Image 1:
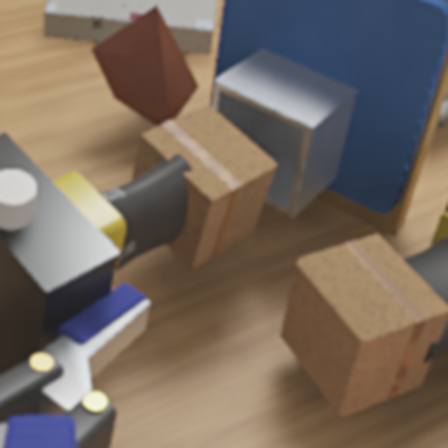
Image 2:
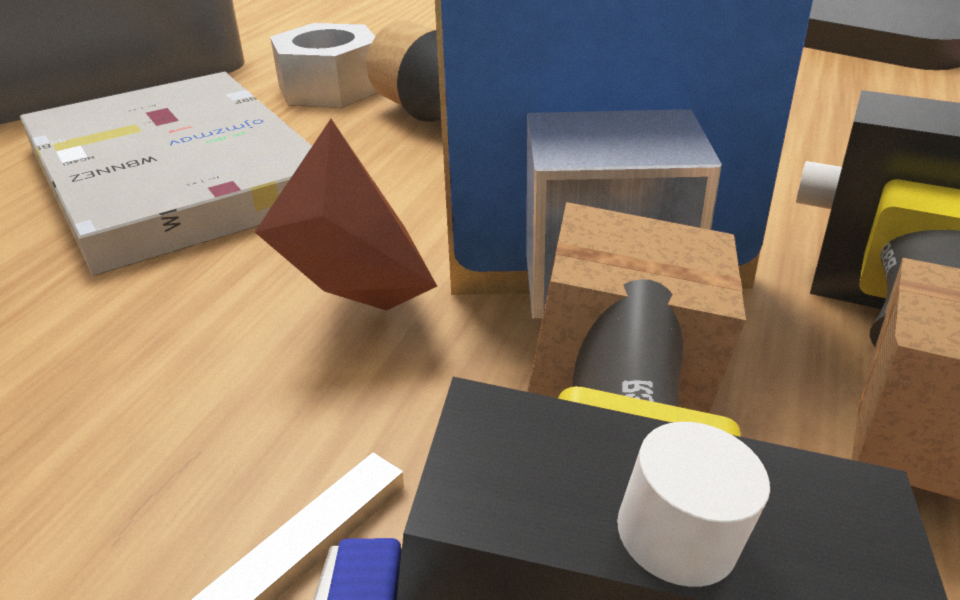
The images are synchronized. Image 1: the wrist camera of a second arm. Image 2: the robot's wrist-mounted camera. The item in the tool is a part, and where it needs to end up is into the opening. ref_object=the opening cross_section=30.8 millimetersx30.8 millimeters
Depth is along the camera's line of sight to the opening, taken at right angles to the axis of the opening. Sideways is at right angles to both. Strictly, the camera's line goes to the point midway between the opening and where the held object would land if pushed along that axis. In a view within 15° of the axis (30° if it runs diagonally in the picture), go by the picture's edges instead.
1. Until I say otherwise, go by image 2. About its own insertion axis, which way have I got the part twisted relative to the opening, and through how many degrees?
Clockwise, through 8 degrees.
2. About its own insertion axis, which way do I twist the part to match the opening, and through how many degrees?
Counterclockwise, through 8 degrees.
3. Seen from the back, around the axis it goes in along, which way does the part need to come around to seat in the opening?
Counterclockwise
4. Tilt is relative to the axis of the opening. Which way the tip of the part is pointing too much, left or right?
It points too much to the right.
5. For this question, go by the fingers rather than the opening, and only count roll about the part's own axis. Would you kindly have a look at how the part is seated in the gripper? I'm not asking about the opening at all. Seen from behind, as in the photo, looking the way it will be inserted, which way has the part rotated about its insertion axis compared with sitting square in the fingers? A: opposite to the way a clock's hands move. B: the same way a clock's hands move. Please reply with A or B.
B
